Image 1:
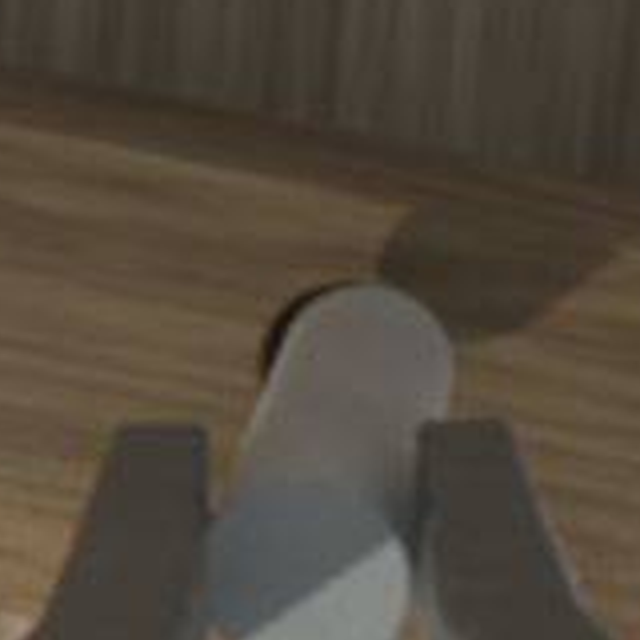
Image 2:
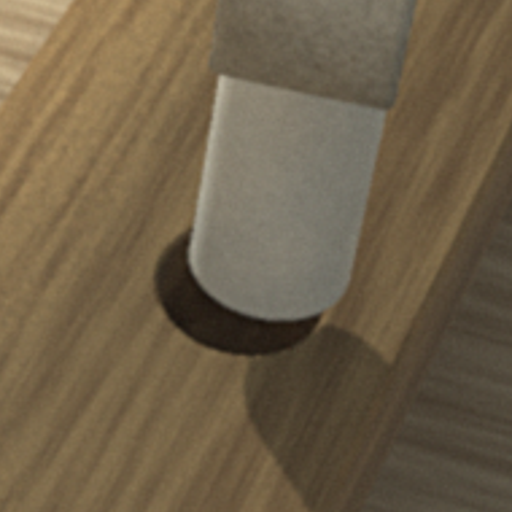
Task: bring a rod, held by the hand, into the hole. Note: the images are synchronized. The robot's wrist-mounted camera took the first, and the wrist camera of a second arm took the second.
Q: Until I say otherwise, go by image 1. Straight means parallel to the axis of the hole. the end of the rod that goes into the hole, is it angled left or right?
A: right
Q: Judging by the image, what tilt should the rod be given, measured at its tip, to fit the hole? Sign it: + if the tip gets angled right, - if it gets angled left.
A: -6°
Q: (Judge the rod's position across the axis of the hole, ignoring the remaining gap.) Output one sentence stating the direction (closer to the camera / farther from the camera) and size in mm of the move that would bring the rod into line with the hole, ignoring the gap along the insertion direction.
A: Move it 1.9 mm farther from the camera.
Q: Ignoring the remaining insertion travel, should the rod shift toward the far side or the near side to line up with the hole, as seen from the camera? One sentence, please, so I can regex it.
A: It should shift toward the far side.
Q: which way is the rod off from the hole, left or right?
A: right
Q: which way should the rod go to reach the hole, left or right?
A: left
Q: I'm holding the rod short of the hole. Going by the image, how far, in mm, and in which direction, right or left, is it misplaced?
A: 1.3 mm, right
